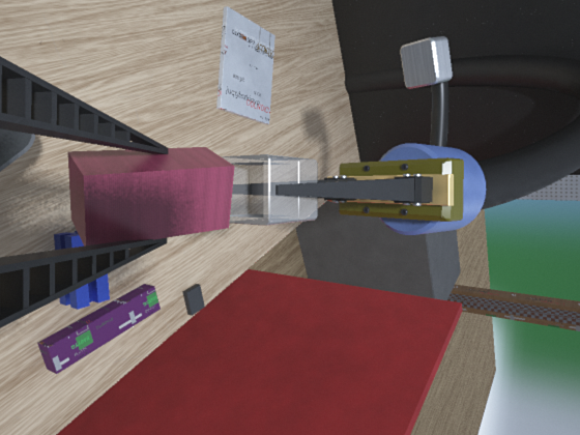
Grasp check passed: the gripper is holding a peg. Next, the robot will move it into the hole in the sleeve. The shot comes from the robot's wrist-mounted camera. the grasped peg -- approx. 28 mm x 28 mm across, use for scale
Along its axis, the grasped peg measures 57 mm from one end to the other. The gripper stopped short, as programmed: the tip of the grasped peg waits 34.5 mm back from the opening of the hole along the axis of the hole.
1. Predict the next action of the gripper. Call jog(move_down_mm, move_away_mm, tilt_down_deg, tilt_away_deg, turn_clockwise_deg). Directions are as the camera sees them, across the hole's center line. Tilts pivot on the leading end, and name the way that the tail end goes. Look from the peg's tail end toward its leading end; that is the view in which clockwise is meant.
jog(1.7, 15.2, -5, -20, -19)

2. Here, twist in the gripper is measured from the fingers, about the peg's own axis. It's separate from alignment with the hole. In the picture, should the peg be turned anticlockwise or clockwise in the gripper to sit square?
anticlockwise

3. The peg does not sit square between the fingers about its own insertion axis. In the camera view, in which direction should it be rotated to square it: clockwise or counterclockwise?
Counterclockwise

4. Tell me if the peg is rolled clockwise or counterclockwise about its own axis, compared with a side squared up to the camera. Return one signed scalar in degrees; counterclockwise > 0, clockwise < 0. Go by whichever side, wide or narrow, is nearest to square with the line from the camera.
-22
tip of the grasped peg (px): [216, 186]
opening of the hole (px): [242, 189]
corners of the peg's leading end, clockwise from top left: [205, 146], [234, 165], [228, 228], [201, 203]
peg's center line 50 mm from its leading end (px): [95, 197]
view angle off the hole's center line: 41 deg
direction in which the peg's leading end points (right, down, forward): [0.82, -0.10, 0.57]
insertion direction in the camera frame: [0.57, -0.02, 0.82]
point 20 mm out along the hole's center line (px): [215, 189]
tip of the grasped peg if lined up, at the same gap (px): [193, 190]
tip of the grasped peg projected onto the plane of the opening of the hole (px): [265, 186]
